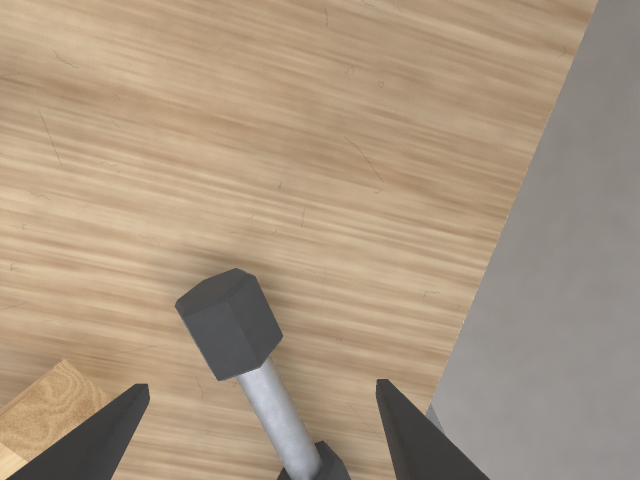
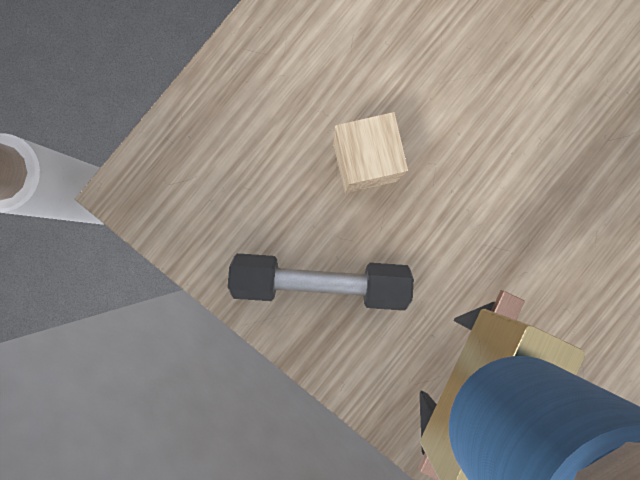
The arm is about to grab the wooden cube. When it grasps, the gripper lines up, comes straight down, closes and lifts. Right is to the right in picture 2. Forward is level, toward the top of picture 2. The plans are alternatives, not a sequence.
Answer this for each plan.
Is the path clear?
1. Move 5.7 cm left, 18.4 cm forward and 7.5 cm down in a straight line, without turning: No
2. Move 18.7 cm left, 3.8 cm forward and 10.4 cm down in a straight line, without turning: No
